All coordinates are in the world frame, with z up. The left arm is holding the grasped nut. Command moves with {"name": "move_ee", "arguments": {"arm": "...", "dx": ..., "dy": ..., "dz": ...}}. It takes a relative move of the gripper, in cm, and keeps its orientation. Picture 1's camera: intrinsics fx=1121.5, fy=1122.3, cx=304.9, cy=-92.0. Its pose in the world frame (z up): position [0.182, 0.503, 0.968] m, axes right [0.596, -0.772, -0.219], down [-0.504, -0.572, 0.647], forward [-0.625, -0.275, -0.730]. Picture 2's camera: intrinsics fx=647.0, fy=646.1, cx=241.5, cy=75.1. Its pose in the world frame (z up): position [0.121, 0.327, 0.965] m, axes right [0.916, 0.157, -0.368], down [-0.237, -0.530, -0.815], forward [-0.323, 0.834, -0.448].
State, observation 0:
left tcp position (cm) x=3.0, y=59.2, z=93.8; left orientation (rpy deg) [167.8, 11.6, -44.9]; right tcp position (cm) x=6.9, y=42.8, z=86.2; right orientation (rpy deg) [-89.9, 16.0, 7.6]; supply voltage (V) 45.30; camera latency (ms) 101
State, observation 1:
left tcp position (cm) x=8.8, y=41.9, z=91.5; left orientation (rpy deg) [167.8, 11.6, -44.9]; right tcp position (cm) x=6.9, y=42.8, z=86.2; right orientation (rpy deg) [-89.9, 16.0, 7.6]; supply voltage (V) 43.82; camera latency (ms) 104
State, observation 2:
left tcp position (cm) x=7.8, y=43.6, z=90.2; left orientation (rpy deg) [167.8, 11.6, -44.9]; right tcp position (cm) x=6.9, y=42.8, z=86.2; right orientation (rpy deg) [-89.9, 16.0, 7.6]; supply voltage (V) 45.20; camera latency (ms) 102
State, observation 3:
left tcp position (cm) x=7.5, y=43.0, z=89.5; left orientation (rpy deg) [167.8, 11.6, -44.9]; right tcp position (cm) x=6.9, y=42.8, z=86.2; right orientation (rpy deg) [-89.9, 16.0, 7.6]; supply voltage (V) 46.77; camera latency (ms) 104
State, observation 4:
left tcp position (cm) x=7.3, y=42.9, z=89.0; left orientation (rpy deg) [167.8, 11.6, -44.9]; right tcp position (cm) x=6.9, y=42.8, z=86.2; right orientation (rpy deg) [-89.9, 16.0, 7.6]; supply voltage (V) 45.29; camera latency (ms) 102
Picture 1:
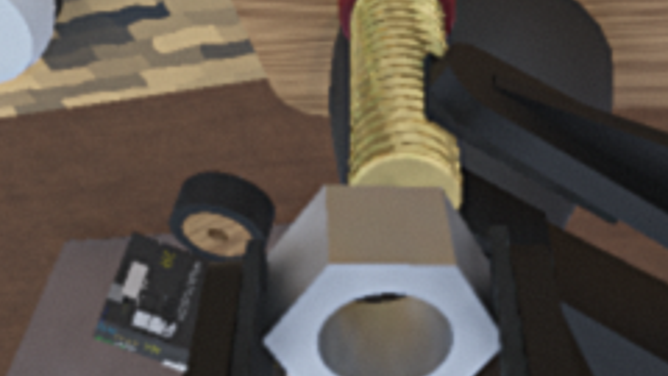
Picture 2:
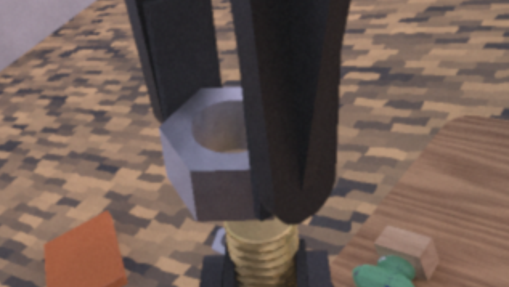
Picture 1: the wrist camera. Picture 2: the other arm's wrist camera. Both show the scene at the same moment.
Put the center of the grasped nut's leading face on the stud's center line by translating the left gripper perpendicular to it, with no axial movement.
{"name": "move_ee", "arguments": {"arm": "left", "dx": 0.4, "dy": -0.2, "dz": -0.1}}
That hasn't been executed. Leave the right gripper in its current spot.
{"name": "move_ee", "arguments": {"arm": "right", "dx": 0.0, "dy": 0.0, "dz": 0.0}}
